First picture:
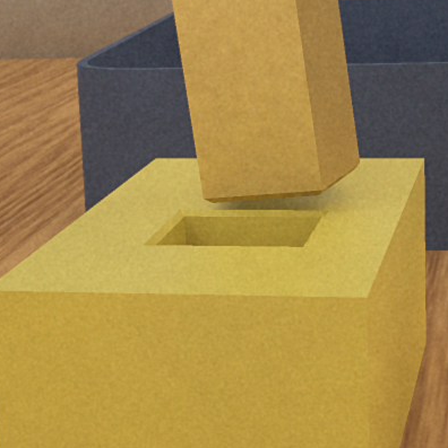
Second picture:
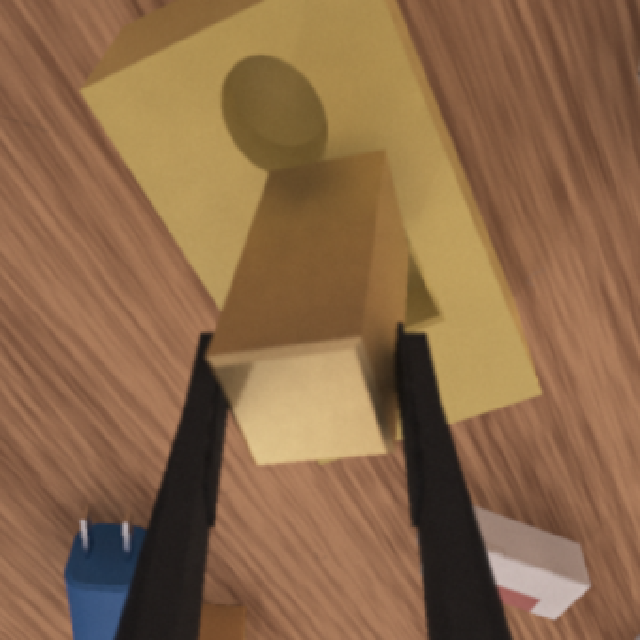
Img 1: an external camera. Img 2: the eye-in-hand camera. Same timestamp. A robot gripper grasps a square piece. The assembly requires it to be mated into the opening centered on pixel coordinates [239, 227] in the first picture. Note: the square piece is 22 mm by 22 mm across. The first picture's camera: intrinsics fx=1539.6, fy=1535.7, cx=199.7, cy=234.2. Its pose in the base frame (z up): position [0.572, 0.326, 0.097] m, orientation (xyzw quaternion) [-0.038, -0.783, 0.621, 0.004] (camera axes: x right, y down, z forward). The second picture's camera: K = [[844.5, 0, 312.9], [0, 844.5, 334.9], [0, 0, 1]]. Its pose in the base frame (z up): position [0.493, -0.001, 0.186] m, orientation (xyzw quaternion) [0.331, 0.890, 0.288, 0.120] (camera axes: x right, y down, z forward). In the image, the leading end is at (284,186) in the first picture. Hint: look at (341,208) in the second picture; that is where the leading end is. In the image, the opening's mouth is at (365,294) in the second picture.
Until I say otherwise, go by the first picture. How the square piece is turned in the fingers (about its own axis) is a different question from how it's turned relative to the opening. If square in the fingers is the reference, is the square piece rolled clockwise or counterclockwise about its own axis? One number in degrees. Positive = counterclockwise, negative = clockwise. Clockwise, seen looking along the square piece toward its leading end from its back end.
+15

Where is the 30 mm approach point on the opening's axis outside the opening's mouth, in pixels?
(232,46)

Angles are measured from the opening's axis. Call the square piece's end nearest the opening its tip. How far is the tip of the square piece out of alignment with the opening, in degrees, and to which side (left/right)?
6 degrees, right

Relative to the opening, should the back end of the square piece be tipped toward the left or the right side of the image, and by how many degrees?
Toward the right side, 6 degrees

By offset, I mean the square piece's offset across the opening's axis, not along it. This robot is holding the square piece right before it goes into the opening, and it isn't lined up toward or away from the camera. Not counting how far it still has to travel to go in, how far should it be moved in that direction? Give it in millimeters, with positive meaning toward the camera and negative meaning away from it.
+20.3 mm

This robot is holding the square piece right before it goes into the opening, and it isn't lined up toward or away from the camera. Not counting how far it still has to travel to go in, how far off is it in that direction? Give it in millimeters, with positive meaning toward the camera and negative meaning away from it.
-20.3 mm

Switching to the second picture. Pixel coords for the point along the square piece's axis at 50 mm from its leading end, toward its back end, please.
(307,384)

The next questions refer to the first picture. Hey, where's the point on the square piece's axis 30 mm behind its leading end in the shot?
(259,19)

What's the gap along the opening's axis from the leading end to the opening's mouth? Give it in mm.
2.5 mm

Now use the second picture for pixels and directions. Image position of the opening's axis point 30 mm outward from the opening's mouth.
(369,386)

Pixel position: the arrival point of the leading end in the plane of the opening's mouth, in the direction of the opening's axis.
(341,202)

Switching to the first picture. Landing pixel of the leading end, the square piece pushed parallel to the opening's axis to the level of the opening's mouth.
(284,199)

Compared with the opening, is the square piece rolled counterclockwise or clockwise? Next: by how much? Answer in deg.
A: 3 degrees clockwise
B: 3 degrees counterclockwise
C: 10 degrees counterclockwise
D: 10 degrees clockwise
D

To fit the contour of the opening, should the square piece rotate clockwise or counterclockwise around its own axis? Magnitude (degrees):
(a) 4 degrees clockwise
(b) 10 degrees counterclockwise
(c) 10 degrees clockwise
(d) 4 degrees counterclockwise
b

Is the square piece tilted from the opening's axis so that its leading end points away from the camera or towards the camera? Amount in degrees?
towards, 1 degree
